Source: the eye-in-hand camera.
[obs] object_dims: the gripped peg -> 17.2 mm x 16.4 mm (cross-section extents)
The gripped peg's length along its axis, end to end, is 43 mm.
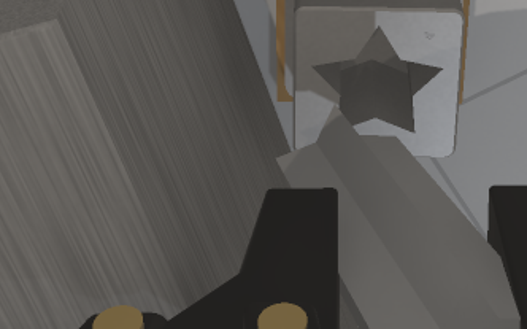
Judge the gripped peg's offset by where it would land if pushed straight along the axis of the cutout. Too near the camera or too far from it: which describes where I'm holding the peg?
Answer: Too far from it.

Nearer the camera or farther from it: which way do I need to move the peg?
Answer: Nearer the camera.

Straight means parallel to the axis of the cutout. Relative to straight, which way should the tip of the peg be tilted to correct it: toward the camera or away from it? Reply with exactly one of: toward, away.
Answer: toward

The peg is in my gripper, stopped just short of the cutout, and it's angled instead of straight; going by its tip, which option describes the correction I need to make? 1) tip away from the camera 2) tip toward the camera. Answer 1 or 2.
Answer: 2

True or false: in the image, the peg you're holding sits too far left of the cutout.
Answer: True

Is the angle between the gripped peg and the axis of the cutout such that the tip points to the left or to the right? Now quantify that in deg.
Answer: 17.7 deg left

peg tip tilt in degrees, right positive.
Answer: -17.7

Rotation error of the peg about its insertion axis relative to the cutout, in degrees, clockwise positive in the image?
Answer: -2.0

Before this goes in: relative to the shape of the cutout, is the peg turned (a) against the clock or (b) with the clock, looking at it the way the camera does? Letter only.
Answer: a

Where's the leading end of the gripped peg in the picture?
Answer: (337, 166)

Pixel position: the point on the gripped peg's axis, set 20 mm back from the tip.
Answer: (388, 240)

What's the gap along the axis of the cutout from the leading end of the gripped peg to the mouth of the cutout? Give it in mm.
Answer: 10 mm

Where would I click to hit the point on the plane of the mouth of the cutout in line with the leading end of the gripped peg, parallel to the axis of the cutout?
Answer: (337, 120)
